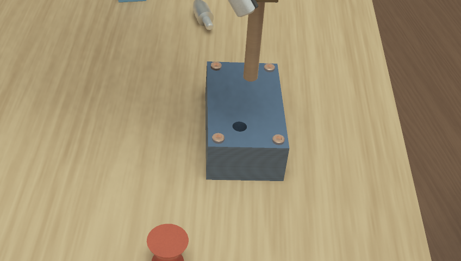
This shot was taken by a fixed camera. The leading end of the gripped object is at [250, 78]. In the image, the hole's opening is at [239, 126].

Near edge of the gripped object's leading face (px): [249, 81]
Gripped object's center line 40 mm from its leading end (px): [256, 11]
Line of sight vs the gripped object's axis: 52°
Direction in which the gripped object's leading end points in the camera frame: [-0.05, 0.74, 0.68]
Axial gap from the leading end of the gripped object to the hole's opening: 32 mm
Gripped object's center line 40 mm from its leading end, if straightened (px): [257, 12]
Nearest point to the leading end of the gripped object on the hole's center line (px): [244, 81]
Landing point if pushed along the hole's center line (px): [245, 123]
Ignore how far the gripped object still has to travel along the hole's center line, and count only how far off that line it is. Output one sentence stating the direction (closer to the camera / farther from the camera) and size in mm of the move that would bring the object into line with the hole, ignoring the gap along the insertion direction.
Move it 3 mm closer to the camera.
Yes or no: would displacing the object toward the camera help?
Yes
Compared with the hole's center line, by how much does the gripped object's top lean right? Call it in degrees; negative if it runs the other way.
-1
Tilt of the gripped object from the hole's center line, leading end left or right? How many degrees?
Right, 1°
